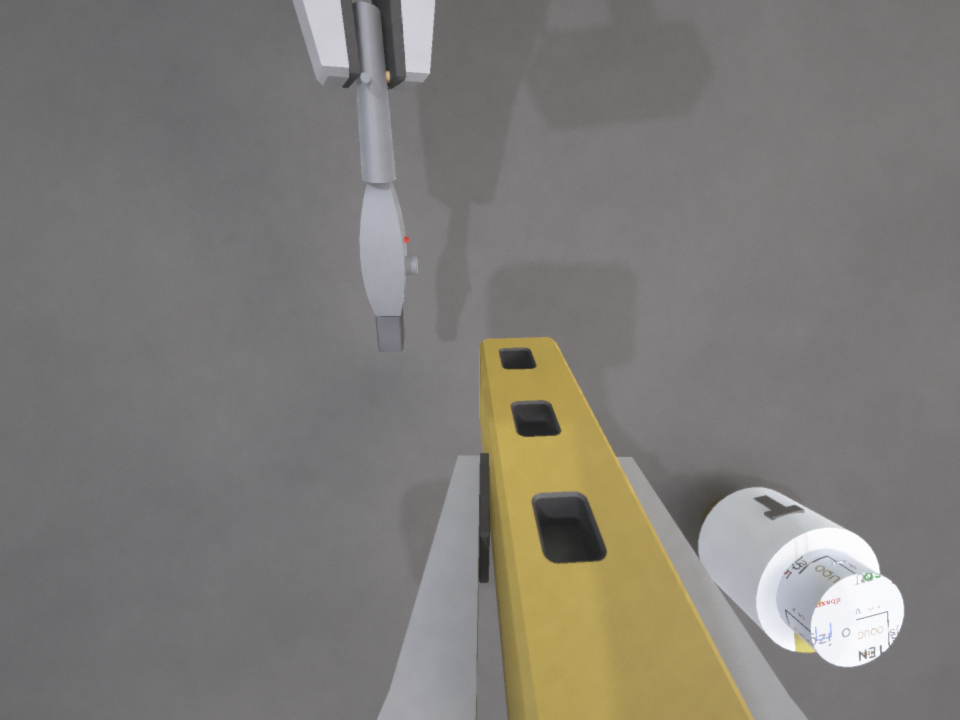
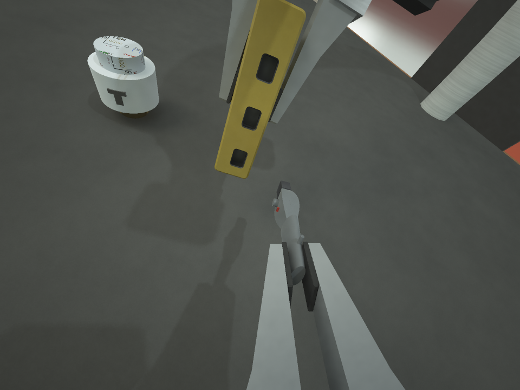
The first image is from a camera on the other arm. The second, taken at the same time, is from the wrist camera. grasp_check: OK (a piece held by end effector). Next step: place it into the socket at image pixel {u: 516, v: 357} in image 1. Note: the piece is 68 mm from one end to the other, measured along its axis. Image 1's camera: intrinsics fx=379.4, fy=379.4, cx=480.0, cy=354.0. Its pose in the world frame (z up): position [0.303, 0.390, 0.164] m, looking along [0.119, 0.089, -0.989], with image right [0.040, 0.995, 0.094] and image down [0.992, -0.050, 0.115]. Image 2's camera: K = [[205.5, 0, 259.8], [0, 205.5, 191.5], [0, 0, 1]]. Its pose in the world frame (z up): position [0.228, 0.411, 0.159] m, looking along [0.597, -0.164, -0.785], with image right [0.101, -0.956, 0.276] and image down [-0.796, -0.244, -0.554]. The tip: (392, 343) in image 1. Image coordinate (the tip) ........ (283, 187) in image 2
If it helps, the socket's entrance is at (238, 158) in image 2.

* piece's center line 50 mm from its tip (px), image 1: (375, 129)
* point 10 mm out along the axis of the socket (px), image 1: (518, 321)
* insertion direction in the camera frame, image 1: [0.00, 0.88, 0.47]
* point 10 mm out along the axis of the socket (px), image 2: (237, 166)
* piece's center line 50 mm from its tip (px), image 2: (291, 240)
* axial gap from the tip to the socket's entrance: 0 mm
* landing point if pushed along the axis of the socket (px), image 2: (283, 186)
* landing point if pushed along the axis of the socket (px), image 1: (392, 345)
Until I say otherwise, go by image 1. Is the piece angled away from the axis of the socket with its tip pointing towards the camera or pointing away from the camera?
away
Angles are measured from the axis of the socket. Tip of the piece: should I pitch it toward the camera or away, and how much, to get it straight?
Toward, 2.8°
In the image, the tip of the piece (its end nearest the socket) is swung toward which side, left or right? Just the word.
left
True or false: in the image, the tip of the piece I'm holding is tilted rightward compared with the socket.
False
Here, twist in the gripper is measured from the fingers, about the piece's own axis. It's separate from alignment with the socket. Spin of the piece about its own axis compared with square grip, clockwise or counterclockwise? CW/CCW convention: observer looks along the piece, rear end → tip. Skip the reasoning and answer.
clockwise
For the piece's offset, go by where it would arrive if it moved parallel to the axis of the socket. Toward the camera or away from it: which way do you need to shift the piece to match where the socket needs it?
Toward
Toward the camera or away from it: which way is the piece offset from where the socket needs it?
Away
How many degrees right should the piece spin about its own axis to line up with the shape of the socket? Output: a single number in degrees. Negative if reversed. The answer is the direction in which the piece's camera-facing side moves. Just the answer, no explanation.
-3.6
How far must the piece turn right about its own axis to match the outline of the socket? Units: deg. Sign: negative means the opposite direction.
-3.6
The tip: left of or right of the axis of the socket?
left
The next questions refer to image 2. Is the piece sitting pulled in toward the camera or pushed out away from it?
Pushed out away from the camera, 21 mm.
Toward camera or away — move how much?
21 mm toward the camera.
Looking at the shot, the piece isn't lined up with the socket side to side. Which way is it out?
Right
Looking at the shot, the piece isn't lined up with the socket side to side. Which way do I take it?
Left
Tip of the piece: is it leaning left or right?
Right.
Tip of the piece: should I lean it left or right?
Left.
